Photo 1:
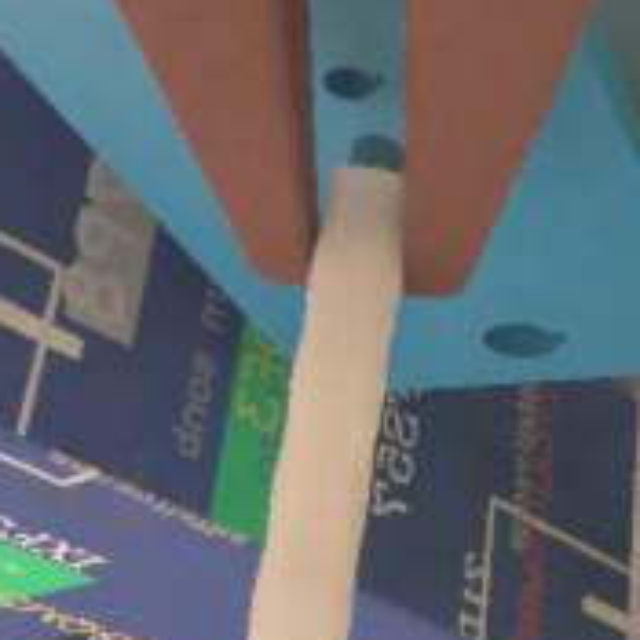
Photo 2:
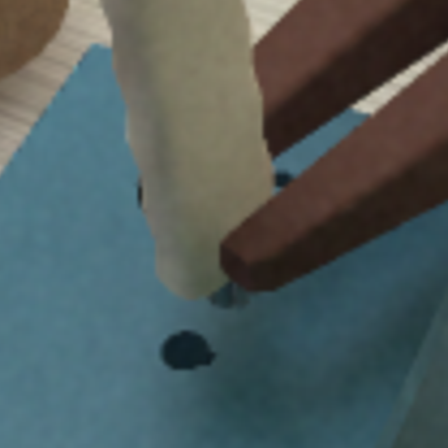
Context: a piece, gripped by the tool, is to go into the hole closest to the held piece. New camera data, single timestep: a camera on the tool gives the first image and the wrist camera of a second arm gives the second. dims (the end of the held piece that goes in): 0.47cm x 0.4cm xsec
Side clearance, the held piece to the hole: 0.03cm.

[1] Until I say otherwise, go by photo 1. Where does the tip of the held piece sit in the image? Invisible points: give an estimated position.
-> (377, 147)

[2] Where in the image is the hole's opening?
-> (349, 83)

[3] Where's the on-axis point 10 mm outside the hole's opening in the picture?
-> (334, 184)

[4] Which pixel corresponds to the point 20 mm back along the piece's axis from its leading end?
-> (340, 377)

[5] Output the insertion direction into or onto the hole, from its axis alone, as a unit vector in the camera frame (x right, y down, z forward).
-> [0.12, -0.87, 0.48]

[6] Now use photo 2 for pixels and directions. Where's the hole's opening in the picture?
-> (184, 350)

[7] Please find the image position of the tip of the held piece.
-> (226, 291)

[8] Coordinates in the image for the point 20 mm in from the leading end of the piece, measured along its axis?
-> (198, 134)

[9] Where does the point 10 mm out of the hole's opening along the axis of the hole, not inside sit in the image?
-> (174, 278)

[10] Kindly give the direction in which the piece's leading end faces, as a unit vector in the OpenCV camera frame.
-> [0.14, 0.77, 0.62]

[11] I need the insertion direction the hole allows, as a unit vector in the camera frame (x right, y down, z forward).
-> [0.10, 0.78, 0.62]

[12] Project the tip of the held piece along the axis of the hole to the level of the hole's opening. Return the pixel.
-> (233, 350)

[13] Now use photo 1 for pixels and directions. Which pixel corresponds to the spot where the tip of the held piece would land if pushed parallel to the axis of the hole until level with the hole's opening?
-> (389, 64)

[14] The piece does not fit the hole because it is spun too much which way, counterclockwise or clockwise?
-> clockwise

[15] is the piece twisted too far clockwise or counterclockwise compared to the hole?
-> clockwise

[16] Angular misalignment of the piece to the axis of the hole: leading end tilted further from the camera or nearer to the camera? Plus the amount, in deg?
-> 2° nearer

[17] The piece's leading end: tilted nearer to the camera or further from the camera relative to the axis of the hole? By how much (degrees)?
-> 2° nearer

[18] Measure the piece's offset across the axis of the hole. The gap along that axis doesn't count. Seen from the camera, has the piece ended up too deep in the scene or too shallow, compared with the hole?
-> Too shallow

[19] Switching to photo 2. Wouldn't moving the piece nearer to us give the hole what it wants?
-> No
